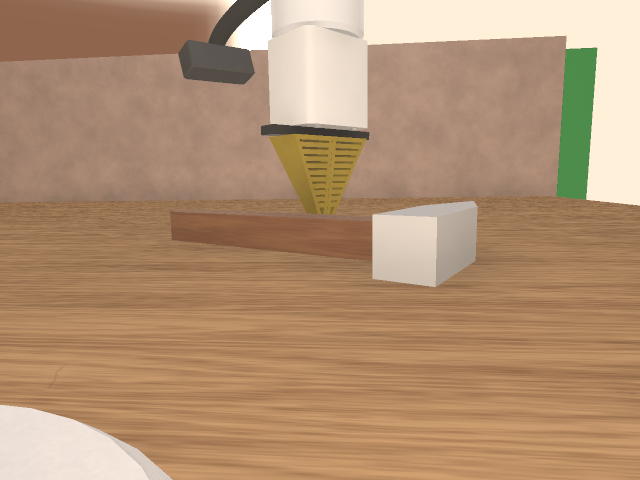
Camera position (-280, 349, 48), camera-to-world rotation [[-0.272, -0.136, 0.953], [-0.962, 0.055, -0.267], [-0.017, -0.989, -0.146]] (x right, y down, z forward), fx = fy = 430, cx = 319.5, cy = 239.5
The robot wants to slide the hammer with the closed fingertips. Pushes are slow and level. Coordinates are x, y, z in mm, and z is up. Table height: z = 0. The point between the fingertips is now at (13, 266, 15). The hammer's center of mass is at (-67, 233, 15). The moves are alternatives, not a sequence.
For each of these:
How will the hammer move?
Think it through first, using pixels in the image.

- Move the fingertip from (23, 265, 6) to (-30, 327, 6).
Center of mass: (417, 235)
Path: (319, 234) to (240, 251)
Looking along the push, its line passes 89 mm right of the center of mass.
Pushing on the right turns it counterclockwise.
Answer: It slides, and turns counterclockwise by about 40° (seen from above).

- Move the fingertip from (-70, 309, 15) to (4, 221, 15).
Center of mass: (417, 235)
Path: (284, 243) to (384, 222)
Looking along the push, its line passes 47 mm left of the center of mass.
Pushing on the left turns it clockwise.
Answer: It slides, and turns clockwise by about 55° (seen from above).

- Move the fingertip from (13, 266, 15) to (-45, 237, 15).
Center of mass: (417, 235)
Path: (321, 223) to (393, 230)
Looking along the push, its line passes 6 mm left of the center of mass.
The fingertip meets that side 76° from head-on, so it slides along it, and the force ends up right of the center of mass.
That turns it counterclockwise.
Answer: It slides, and turns counterclockwise by about 15° (seen from above).

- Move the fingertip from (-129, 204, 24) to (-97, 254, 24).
Center of mass: (417, 235)
Path: (549, 228) to (410, 226)
Looking along the push, its line passes 36 mm left of the center of mass.
Pushing on the left turns it clockwise.
Answer: It slides, and turns clockwise by about 20° (seen from above).

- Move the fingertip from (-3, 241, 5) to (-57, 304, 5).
Center of mass: (417, 235)
Path: (362, 238) to (289, 258)
Looking along the push, its line passes 54 mm right of the center of mass.
Pushing on the right turns it counterclockwise.
Answer: It slides, and turns counterclockwise by about 55° (seen from above).

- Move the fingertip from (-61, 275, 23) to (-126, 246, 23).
Center of mass: (417, 235)
Path: (342, 223) to (460, 236)
Looking along the push, its line passes 35 mm right of the center of mass.
Pushing on the right turns it counterclockwise.
Answer: It slides, and turns counterclockwise by about 35° (seen from above).
